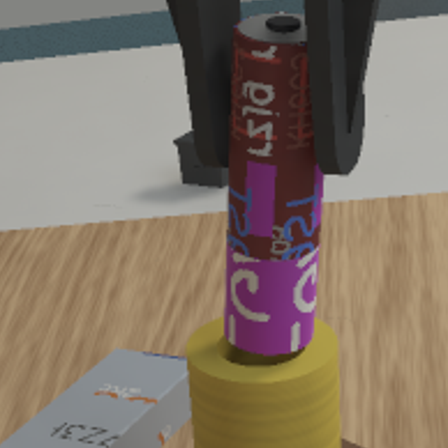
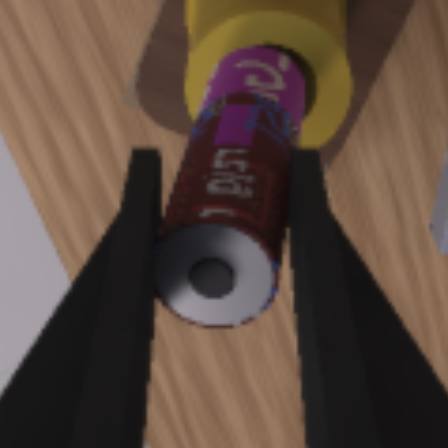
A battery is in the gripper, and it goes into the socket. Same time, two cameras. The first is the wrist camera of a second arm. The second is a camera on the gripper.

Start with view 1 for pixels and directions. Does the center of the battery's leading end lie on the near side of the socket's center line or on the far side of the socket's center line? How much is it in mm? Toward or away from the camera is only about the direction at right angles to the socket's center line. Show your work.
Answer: View 1: tip at [268, 333], socket at [261, 344]
View 2: tip at [256, 91], socket at [268, 89]
Let g be the gap along the axis, d the offset away from view 1's camera, and s the offset to the right in view 1
s ≈ 1.6 mm
In view 1 it looks 2.3 mm out along the axis: 0.87 g + 0.49 d = 2.3
In view 2 it looks 0.3 mm out along the axis: 0.39 g + 0.86 d + 0.32 s = 0.3
Solving: g = 3.7 mm, d = -1.9 mm
=> Near side, 1.9 mm
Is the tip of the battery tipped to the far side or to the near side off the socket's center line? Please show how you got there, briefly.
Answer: If it were straight, the battery would be seen about 61° from end-on
It's seen about 59° from end-on
Its back end leans 61 - 59 = 2° to the near side, so its tip points to the far side
=> Far side
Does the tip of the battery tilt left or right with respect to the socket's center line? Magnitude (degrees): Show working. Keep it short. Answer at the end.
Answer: Tip at [268, 333]
50 mm back along its center line: [279, 104]
If it were straight, that would be at [256, 102]
The difference has a component of 22.9 px right
At about 5.36 px/mm, that's 22.9 / 5.36 = 4.3 mm
Its back end leans asin(4.3 / 50) = 5° that way, so its tip points left
=> Left, 5 deg
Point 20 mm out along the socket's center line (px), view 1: [256, 258]
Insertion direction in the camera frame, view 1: [0.10, 0.87, 0.48]
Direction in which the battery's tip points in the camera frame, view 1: [0.02, 0.85, 0.52]
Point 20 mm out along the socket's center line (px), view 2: [269, 134]
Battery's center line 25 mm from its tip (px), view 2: [242, 149]
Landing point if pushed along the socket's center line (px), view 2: [256, 83]
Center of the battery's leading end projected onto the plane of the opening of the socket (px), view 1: [269, 348]
